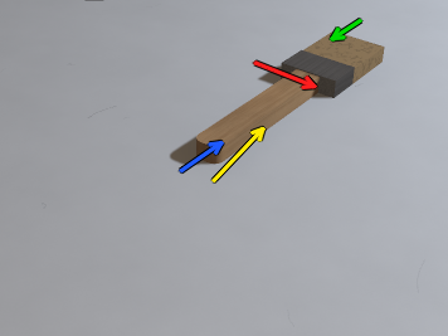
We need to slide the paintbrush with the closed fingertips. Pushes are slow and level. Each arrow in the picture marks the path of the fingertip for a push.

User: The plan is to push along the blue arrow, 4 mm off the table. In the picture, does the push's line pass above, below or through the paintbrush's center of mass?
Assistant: Through it

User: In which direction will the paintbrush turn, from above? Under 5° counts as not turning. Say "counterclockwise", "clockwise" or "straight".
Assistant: straight
